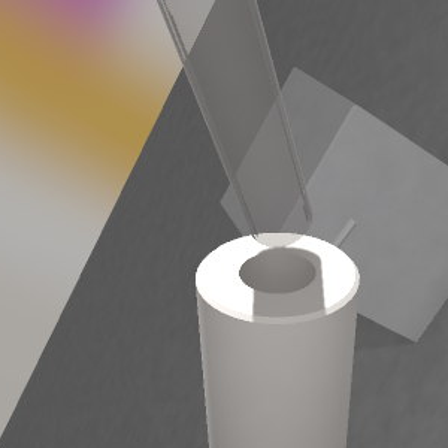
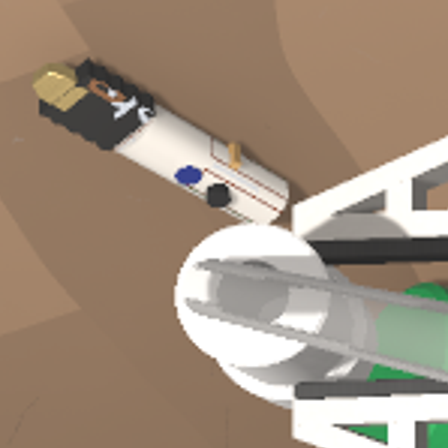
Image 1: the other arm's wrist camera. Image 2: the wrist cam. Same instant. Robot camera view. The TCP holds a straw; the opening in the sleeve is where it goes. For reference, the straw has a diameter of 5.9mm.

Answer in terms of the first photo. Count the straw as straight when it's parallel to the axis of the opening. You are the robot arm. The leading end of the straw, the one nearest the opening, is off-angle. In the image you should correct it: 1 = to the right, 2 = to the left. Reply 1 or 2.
2
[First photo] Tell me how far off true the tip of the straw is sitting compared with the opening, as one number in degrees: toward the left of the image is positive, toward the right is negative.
-11°
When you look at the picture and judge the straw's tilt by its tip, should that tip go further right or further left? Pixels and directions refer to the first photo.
The tip should go further left.
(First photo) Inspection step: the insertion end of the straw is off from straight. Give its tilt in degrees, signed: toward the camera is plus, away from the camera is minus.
-27°
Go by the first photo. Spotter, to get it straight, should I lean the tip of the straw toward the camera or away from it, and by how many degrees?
Toward the camera, 27°
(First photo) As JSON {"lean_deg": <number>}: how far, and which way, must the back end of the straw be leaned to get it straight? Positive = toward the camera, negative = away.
{"lean_deg": -27}
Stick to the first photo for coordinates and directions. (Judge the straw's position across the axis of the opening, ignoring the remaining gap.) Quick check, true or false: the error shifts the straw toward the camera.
False
